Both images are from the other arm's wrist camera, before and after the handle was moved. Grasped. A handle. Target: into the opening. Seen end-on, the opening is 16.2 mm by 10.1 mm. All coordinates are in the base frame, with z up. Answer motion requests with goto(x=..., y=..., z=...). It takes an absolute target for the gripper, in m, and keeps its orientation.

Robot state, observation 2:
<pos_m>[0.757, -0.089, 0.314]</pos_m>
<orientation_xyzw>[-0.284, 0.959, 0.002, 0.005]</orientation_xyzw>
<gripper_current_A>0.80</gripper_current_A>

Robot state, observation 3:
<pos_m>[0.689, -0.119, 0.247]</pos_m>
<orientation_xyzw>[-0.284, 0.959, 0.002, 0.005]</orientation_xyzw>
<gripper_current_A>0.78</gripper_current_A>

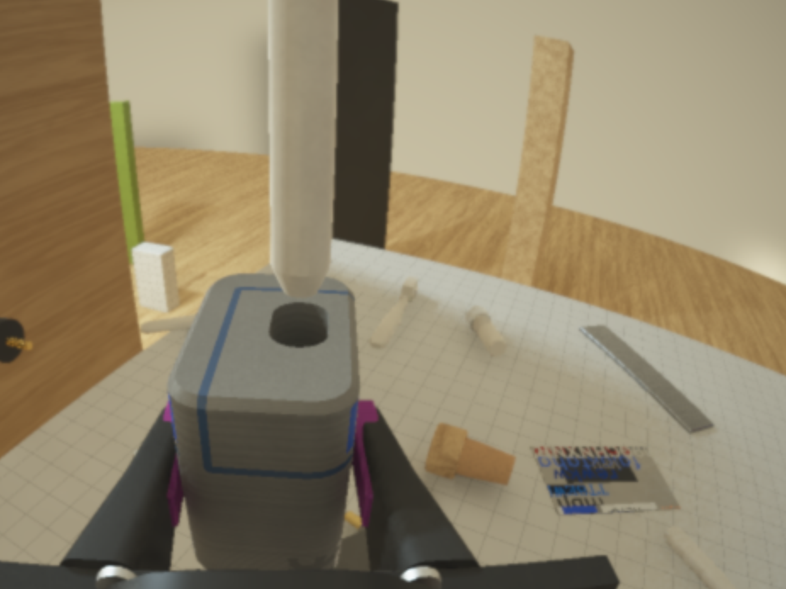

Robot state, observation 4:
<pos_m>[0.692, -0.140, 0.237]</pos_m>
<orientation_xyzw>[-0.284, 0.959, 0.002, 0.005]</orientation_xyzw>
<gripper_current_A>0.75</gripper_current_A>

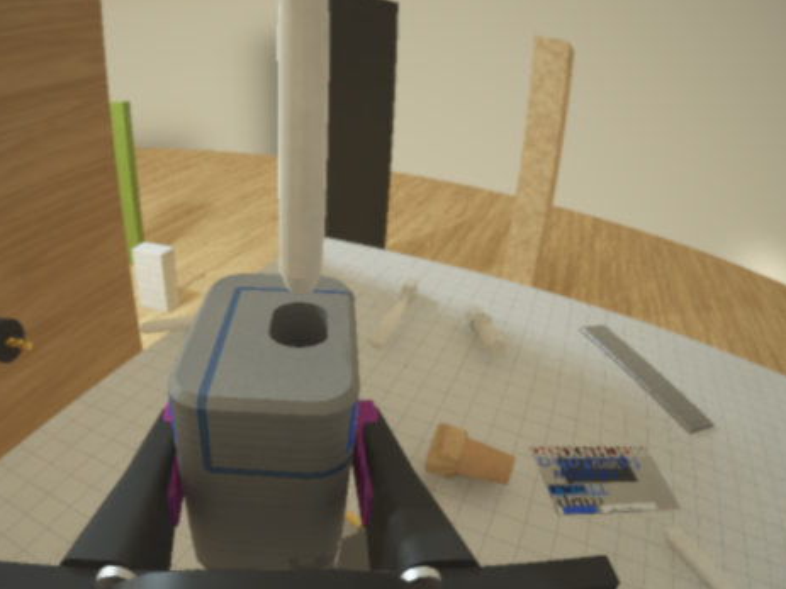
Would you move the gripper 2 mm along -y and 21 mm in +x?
goto(x=0.713, y=-0.142, z=0.237)
